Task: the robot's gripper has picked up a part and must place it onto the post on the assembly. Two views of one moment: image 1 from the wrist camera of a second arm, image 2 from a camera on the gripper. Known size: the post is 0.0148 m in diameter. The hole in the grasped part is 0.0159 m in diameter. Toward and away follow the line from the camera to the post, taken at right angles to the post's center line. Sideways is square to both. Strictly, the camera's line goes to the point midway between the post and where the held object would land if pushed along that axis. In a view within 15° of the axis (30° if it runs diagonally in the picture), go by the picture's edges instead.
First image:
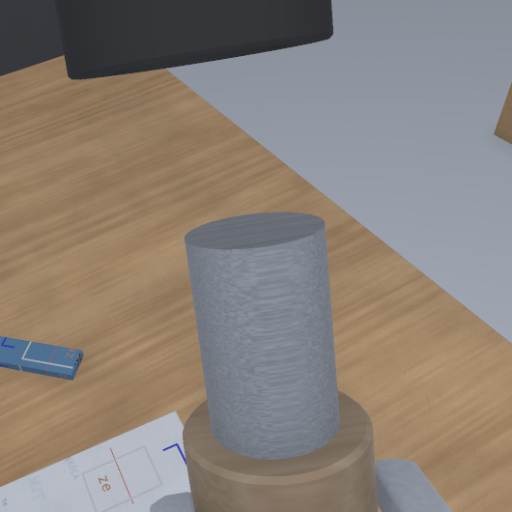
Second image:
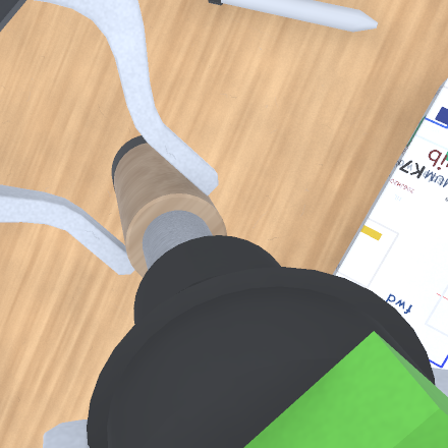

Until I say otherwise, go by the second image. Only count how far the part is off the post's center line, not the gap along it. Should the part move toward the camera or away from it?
away
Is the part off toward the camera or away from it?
toward
